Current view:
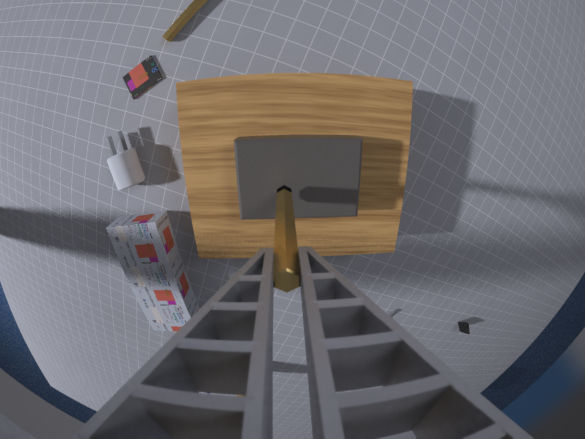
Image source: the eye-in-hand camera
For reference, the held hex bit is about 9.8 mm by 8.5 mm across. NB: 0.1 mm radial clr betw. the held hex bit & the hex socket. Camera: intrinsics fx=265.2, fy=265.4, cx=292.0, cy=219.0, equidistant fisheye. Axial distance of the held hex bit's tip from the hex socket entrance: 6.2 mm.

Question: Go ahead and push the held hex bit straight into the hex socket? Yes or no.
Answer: Yes. It's lined up and straight, so slide it straight in.
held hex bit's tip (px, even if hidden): x=284, y=196
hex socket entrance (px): x=284, y=193
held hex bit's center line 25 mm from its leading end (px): x=284, y=214
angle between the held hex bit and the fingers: 0 degrees
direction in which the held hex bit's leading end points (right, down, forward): [-0.04, -0.42, 0.91]
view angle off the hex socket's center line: 19 degrees
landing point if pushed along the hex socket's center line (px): x=284, y=193
